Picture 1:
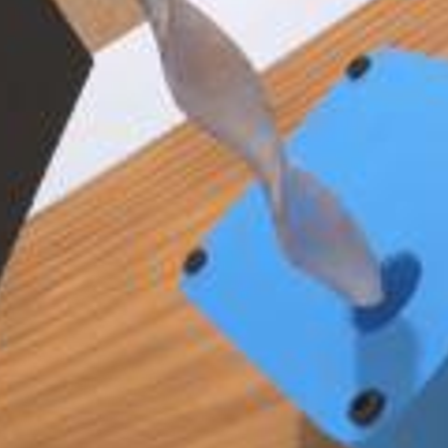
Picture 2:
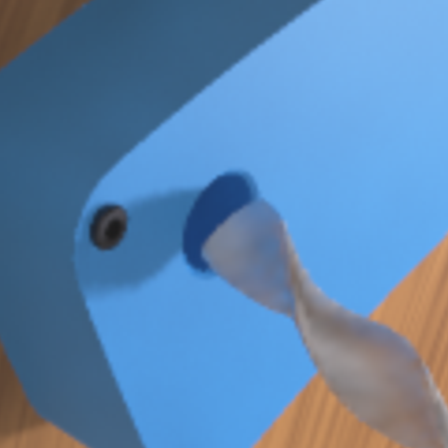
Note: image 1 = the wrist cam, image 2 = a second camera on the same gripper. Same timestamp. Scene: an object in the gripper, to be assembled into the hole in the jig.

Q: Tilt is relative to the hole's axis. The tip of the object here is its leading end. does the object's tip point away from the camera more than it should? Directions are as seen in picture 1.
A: yes
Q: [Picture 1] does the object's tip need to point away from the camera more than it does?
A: no
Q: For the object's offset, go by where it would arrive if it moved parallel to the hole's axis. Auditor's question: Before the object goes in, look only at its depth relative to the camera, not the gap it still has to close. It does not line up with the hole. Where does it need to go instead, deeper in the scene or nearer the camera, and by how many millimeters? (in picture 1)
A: Deeper in the scene, 0.9 mm
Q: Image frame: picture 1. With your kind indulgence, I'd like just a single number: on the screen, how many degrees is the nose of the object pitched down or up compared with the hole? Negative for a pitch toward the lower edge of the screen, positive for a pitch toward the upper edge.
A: -13°
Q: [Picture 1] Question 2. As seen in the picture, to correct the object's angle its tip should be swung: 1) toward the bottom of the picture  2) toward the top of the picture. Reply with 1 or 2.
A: 2
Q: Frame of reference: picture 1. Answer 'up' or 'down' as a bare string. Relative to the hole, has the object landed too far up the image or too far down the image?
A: down
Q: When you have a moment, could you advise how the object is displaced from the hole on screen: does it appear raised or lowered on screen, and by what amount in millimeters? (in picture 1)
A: Lowered, 1.7 mm
